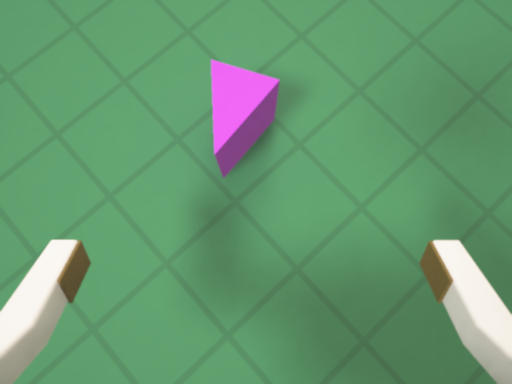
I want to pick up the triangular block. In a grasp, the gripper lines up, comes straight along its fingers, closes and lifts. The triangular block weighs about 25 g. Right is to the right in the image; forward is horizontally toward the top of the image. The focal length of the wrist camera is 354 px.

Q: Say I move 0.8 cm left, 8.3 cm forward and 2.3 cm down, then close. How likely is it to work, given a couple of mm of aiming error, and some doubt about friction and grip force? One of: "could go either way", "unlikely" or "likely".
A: could go either way

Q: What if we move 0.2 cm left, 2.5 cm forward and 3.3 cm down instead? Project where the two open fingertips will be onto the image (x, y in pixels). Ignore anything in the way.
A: (122, 196) and (377, 196)

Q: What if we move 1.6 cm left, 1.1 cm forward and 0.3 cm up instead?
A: (36, 216) and (376, 216)

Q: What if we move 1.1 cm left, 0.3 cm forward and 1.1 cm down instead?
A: (70, 244) and (378, 244)

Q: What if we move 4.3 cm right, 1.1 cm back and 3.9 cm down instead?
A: (227, 281) and (484, 281)

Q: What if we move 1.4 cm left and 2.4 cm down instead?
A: (78, 253) and (358, 253)

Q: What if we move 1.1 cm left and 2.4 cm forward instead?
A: (61, 179) and (384, 179)

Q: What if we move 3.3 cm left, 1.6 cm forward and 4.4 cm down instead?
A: (62, 219) and (303, 219)

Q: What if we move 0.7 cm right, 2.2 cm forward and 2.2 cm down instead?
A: (135, 196) and (411, 196)
